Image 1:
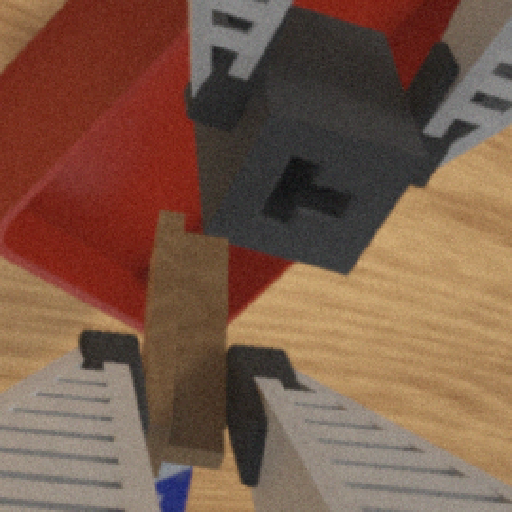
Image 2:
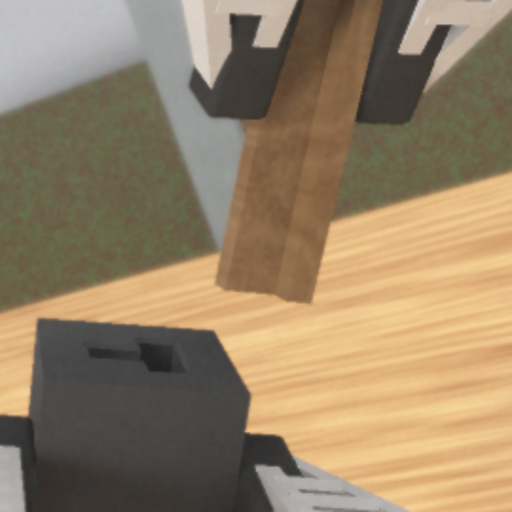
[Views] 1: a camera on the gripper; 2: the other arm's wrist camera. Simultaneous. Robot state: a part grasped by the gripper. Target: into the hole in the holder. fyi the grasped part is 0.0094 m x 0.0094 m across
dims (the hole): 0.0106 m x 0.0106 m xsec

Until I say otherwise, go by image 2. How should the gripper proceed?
Swing the part's rear end 3° left and 3° towards the camera, pivoting on its tip. Twist it 13° clockwise, as seen from its rear end. Shift the part 12.6 mm left and 10.4 mm towards the camera. Then guide it straight in.
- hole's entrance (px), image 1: [311, 199]
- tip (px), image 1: [190, 242]
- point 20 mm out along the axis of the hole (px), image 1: [332, 302]
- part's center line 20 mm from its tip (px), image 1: [184, 354]
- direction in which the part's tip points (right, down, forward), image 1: [0.15, -0.67, 0.73]
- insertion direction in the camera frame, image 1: [0.07, -0.65, 0.75]
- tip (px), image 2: [256, 290]
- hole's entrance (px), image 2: [135, 353]
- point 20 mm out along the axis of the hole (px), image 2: [157, 180]
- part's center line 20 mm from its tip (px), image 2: [293, 120]
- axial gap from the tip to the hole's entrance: 6.3 mm
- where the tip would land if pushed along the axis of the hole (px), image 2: [248, 340]
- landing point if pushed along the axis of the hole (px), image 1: [188, 212]
